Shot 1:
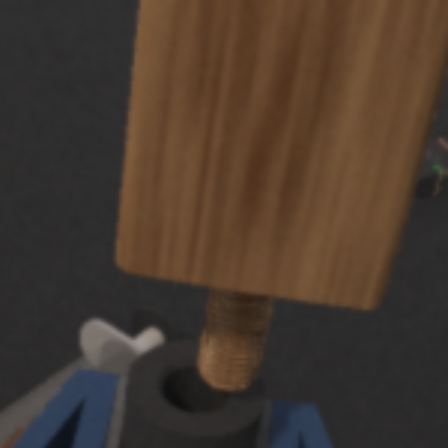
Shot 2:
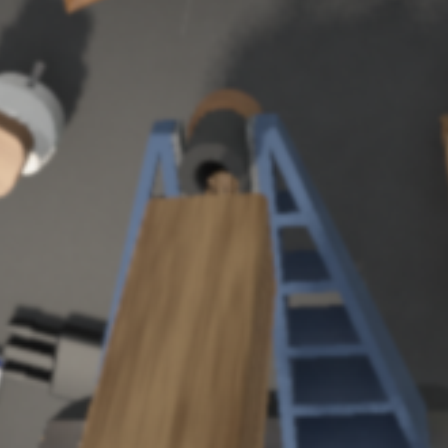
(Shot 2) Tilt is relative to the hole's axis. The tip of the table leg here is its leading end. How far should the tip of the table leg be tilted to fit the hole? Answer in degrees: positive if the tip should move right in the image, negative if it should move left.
+3°
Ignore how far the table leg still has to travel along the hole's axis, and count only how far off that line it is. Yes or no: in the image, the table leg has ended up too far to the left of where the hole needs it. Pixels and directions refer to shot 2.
No
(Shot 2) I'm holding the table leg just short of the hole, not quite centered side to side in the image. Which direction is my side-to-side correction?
Leftward.
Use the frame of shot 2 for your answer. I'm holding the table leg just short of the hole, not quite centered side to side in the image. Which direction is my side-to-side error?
Rightward.
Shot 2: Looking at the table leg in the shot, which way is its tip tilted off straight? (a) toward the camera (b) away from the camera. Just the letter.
a
